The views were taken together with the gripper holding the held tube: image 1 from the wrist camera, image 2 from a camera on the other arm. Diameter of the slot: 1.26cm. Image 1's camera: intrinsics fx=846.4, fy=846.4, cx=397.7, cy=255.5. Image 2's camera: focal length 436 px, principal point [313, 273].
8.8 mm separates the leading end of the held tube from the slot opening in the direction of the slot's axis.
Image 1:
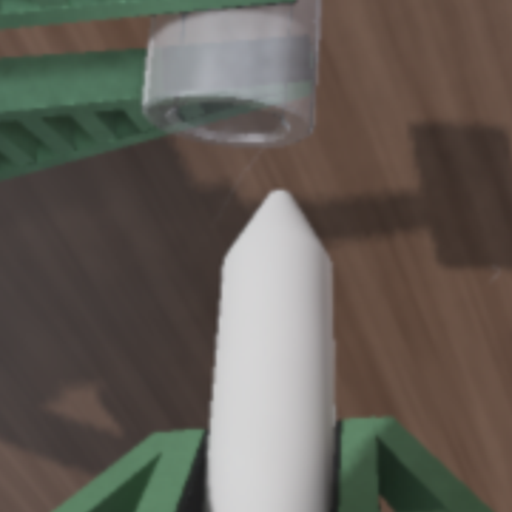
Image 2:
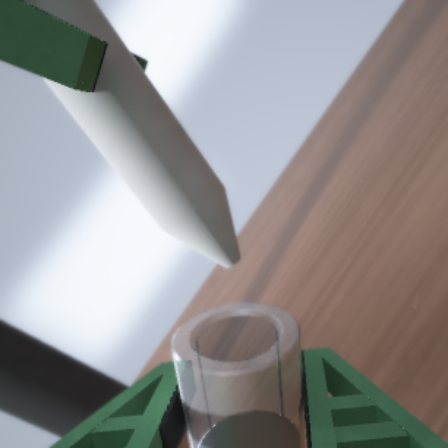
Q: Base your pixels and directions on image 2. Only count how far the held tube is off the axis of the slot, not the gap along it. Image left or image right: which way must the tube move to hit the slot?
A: Image left
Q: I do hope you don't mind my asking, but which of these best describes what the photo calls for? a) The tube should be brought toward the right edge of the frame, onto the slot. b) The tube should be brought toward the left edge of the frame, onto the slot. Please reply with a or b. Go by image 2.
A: b
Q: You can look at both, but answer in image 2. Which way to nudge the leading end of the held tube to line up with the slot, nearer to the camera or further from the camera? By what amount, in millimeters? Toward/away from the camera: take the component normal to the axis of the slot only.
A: nearer, 6.5 mm
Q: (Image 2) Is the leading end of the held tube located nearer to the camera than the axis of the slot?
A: no
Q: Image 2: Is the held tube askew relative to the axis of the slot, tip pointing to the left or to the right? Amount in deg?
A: right, 29°
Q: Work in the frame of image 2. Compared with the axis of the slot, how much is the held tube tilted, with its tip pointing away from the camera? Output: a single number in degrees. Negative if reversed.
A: -11
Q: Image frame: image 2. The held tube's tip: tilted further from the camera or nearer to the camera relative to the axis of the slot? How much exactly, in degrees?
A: nearer, 11°
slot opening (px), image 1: [229, 124]
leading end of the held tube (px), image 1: [280, 199]
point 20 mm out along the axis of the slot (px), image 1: [215, 294]
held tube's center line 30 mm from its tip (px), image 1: [273, 435]
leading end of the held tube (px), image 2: [233, 262]
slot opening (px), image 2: [236, 332]
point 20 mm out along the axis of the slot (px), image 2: [222, 206]
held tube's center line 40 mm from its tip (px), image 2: [51, 15]
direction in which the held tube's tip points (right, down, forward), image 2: [0.53, 0.79, 0.32]
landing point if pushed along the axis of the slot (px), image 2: [239, 310]
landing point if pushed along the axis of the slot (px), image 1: [285, 126]
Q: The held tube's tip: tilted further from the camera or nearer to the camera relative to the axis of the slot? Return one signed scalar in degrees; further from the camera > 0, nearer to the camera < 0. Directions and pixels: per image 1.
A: +31
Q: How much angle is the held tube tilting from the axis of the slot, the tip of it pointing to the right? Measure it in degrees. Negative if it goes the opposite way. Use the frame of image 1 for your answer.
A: -1
